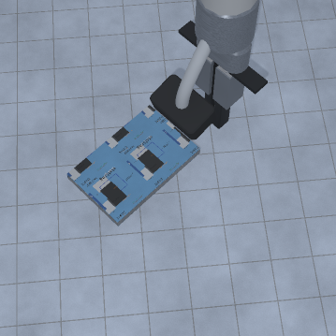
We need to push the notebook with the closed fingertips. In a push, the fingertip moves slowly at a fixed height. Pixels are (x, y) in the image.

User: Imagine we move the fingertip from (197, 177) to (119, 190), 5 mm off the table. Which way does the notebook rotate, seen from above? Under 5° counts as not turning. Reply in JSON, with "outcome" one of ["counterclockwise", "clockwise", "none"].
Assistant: {"outcome": "clockwise"}
